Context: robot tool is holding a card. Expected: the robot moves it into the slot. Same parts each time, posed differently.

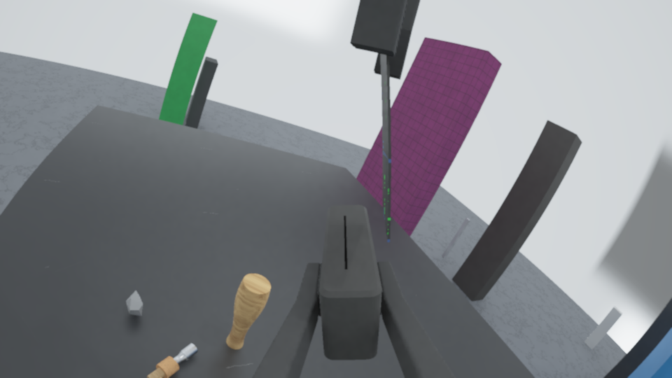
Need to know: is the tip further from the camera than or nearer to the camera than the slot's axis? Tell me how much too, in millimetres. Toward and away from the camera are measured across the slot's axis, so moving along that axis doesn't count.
Nearer, 10.6 mm
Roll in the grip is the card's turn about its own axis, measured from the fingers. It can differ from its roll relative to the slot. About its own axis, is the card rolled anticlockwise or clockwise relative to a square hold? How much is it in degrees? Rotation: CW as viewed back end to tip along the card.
Anticlockwise, 7°
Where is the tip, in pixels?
(385, 220)

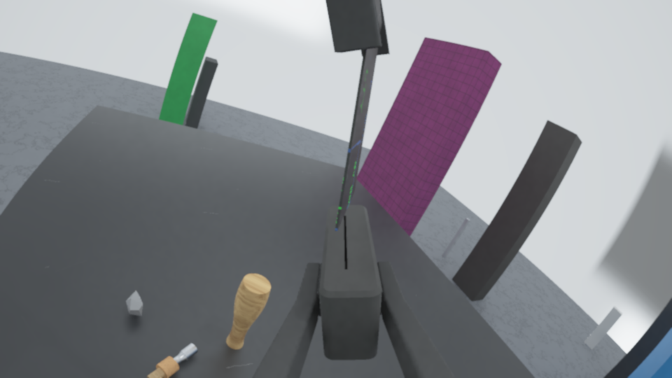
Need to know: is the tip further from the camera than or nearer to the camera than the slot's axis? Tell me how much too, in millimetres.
Nearer, 10.0 mm
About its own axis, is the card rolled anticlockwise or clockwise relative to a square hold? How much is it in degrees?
Anticlockwise, 1°
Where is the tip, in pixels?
(346, 207)

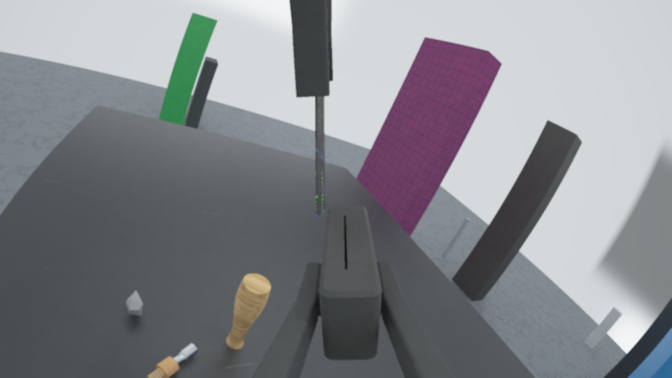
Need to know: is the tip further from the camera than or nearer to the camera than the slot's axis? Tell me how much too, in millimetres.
Further, 11.8 mm
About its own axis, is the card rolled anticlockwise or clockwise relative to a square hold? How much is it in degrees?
0°
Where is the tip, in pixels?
(321, 212)

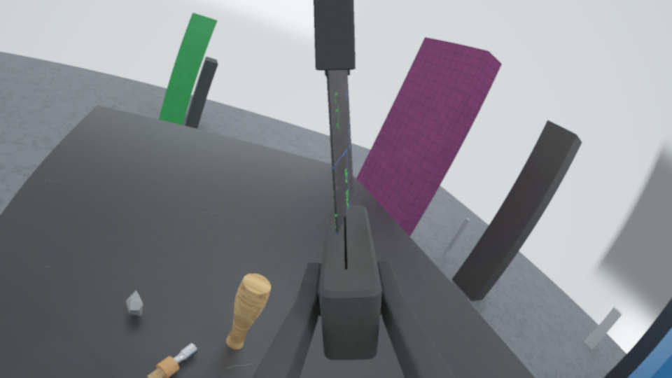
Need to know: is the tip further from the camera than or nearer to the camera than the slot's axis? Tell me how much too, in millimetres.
Further, 7.6 mm
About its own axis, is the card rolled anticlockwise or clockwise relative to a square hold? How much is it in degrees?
Clockwise, 9°
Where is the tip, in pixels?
(346, 210)
